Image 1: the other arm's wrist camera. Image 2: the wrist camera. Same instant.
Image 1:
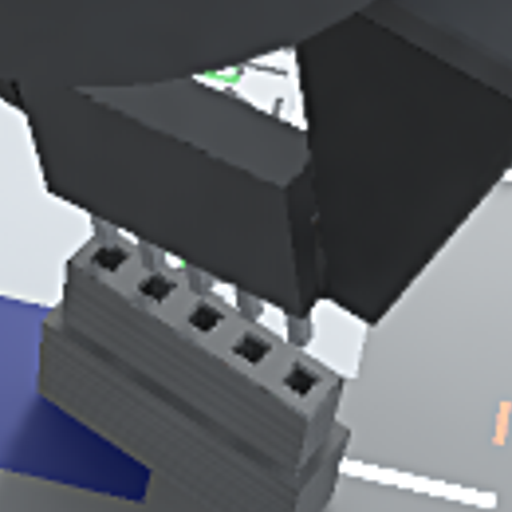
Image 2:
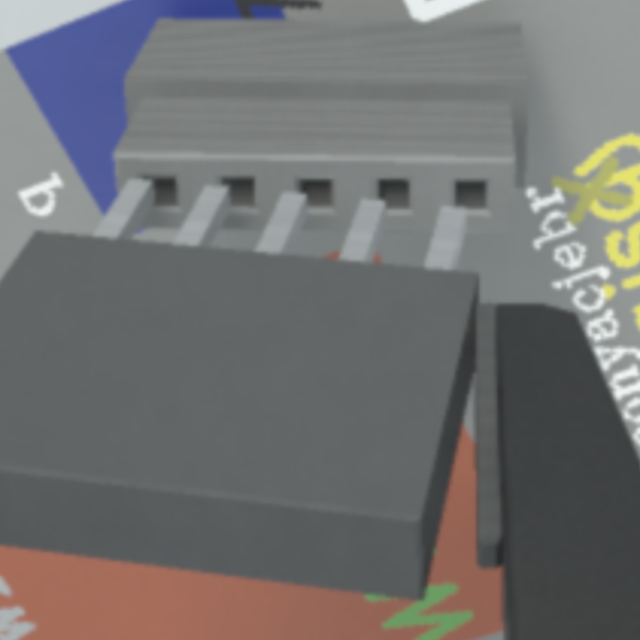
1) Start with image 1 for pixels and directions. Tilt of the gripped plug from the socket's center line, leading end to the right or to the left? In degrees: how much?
12° right
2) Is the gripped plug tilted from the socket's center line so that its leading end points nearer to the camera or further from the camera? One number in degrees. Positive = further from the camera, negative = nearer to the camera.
2
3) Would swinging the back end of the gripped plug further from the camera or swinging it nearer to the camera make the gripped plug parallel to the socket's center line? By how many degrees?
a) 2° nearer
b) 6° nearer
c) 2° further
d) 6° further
c
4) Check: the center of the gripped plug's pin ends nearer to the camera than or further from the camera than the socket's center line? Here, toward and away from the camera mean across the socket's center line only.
further
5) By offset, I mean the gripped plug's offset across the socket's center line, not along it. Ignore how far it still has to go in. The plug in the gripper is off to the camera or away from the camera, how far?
Away from the camera, 1.9 mm.
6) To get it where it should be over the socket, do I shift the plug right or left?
right
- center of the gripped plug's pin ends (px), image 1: (202, 288)
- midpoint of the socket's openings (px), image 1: (203, 317)
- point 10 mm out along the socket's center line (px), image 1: (210, 275)
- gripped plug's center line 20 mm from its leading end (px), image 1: (185, 201)
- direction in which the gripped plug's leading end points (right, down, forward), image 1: [0.15, 0.58, 0.80]
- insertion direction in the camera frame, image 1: [-0.05, 0.59, 0.81]
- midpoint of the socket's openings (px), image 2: (315, 195)
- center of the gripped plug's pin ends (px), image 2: (295, 202)
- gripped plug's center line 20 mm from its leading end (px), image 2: (235, 336)
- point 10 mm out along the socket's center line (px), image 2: (305, 245)
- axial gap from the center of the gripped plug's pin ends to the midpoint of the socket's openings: 4.0 mm
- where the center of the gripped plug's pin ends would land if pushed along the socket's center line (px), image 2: (299, 184)
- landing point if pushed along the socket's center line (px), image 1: (200, 305)
